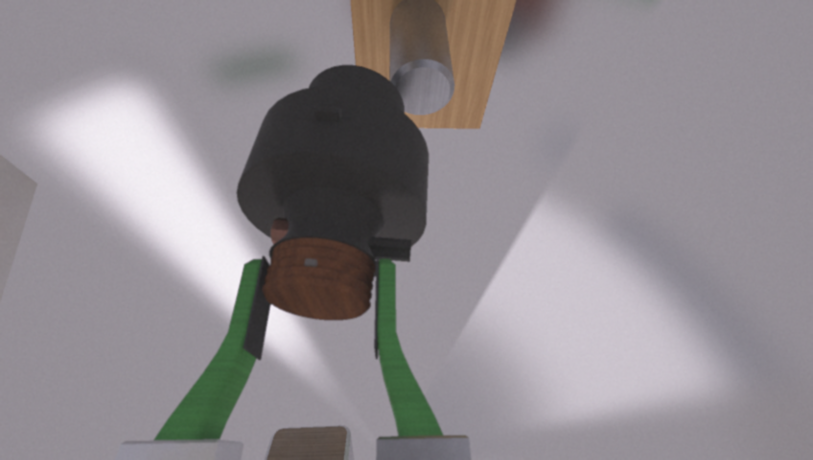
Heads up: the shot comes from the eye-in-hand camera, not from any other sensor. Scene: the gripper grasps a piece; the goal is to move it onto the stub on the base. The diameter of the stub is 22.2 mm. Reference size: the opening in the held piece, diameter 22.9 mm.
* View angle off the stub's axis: 38°
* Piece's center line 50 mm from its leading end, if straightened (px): (346, 233)
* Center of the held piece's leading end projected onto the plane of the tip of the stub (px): (356, 102)
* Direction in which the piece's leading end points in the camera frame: [0.07, -0.84, 0.53]
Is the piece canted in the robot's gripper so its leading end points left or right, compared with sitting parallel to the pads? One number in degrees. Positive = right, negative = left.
5
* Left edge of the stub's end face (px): (394, 91)
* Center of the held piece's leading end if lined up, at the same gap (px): (422, 98)
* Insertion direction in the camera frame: [-0.02, -0.85, 0.53]
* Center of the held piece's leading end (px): (356, 108)
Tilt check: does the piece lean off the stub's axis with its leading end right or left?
Right
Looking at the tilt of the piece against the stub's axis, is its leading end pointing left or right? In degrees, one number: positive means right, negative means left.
5
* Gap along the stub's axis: 3 mm
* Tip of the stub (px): (422, 92)
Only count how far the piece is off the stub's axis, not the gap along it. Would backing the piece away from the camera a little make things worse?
Yes
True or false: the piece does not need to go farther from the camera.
True
